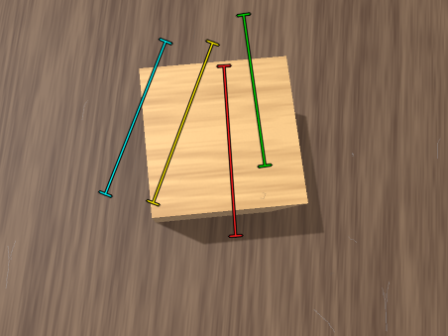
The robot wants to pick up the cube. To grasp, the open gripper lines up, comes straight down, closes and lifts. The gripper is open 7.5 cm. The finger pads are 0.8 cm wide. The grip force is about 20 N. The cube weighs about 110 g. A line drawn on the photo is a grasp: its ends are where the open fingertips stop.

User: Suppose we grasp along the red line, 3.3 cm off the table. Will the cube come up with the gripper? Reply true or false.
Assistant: true
